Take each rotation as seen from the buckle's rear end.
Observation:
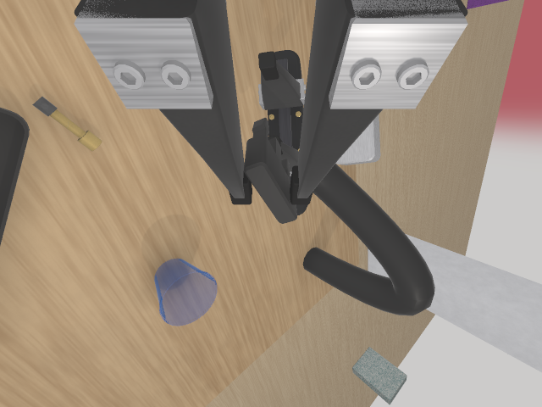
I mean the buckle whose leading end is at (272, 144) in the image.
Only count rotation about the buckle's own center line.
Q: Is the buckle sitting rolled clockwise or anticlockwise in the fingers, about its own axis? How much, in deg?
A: Anticlockwise, 24°
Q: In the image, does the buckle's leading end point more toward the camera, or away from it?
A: Away
